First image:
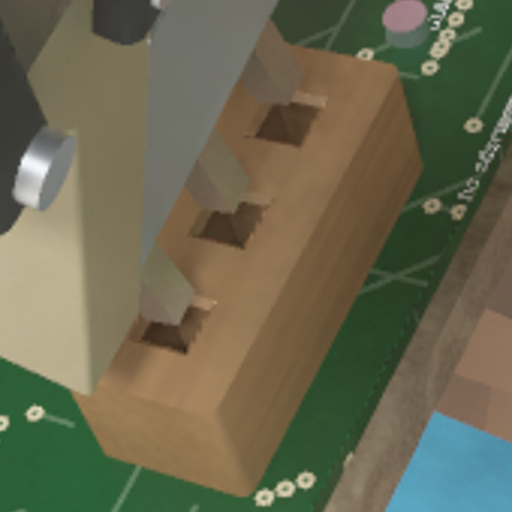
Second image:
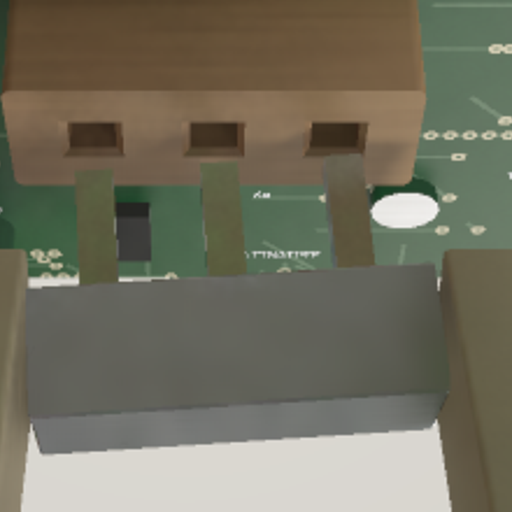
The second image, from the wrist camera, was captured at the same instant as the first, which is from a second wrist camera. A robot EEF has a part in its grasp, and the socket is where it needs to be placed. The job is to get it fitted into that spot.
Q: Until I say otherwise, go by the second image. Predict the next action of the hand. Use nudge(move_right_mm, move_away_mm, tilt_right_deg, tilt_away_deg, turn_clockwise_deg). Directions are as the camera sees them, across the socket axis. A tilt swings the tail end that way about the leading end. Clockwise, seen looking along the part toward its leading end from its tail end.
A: nudge(-0.5, 0.9, -4, -10, 0)
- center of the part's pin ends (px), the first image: [226, 194]
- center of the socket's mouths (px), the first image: [230, 216]
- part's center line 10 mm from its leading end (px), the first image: [178, 126]
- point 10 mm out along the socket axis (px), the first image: [203, 147]
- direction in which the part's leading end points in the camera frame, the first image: [0.46, 0.48, 0.75]
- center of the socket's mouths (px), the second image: [213, 139]
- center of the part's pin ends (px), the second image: [218, 169]
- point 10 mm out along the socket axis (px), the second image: [213, 226]
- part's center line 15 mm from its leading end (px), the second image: [230, 317]
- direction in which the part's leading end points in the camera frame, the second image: [-0.07, -0.90, 0.43]
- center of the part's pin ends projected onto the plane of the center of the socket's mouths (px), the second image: [218, 134]
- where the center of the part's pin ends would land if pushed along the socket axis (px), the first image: [236, 222]
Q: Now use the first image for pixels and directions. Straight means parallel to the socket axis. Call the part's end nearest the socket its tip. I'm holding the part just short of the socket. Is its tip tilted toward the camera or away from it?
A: Toward the camera.
